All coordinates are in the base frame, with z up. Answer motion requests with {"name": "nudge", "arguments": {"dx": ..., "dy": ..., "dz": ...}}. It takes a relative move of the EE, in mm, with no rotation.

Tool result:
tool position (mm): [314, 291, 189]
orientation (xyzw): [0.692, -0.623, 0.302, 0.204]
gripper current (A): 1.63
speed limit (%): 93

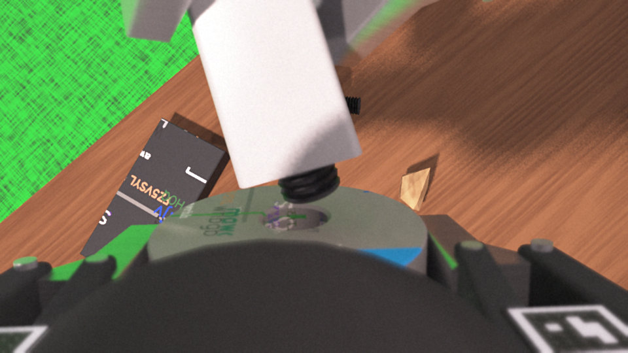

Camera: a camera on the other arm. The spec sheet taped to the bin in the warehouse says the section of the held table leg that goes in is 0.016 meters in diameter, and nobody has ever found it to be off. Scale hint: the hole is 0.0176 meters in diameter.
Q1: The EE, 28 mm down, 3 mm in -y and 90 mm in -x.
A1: {"name": "nudge", "arguments": {"dx": -90, "dy": -3, "dz": -28}}
